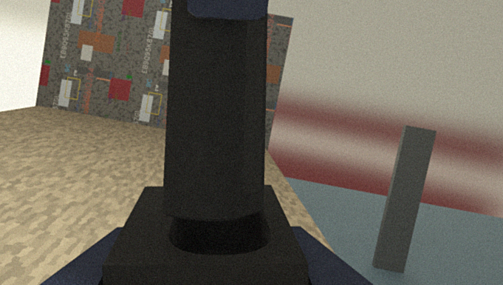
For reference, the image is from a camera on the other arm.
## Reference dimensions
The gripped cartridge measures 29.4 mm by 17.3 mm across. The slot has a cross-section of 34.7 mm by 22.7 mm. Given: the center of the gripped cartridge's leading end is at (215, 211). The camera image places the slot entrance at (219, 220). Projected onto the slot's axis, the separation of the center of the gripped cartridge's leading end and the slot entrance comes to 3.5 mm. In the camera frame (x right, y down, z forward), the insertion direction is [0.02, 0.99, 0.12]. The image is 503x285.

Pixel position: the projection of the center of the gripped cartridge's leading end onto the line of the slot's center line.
(218, 206)

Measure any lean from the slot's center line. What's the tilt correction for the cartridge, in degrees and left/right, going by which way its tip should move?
3° right

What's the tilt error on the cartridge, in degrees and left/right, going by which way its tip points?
3° left

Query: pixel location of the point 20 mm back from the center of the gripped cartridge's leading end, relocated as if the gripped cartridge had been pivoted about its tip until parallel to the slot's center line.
(214, 125)

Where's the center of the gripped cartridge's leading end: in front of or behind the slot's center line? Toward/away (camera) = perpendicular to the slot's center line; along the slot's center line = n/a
In front

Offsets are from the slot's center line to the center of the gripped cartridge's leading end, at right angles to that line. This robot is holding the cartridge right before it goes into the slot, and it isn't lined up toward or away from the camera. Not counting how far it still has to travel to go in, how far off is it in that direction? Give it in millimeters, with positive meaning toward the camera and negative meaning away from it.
+3.4 mm

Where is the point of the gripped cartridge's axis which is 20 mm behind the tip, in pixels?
(218, 125)

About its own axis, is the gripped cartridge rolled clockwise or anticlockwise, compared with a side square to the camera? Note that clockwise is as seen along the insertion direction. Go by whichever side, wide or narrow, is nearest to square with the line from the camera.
Clockwise

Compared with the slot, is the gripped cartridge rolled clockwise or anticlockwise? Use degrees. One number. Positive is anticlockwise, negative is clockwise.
-25

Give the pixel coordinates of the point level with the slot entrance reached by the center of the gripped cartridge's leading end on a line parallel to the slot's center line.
(216, 226)

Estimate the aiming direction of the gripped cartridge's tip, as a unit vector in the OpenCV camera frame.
[-0.04, 0.99, -0.11]

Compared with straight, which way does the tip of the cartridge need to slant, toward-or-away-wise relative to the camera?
Away from the camera
